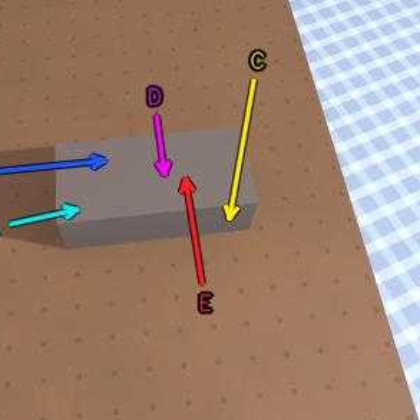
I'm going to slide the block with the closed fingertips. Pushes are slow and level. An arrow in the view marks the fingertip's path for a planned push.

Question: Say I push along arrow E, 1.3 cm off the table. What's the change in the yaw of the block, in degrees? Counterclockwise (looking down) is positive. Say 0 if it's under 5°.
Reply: 40
